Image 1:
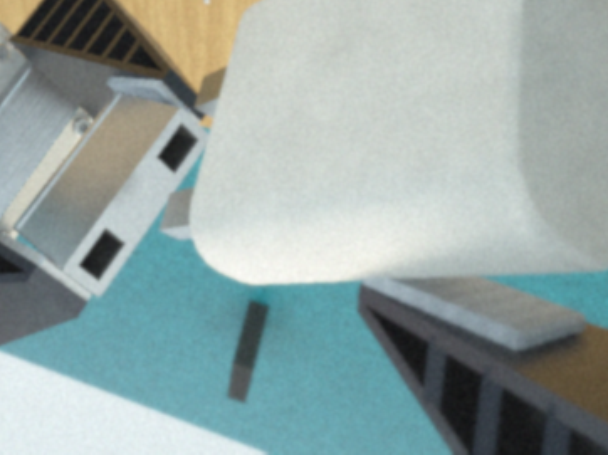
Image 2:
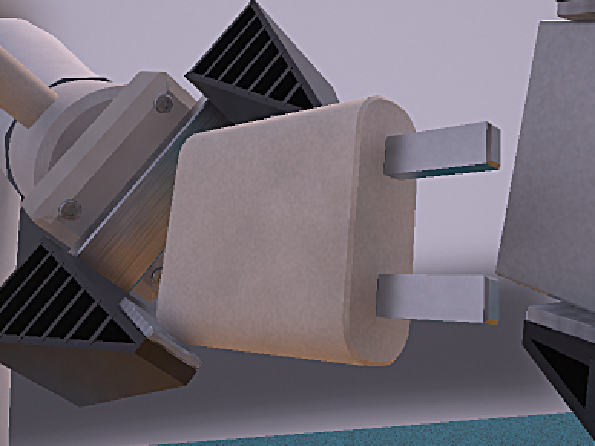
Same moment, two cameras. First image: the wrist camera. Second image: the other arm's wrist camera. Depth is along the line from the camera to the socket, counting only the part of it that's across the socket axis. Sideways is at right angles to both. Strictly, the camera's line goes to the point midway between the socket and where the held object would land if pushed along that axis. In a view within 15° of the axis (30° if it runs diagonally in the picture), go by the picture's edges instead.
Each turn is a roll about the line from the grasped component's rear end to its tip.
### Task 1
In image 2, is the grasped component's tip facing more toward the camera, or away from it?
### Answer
Toward
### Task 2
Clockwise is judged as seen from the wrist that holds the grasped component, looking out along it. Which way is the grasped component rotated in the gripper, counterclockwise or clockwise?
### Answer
Clockwise
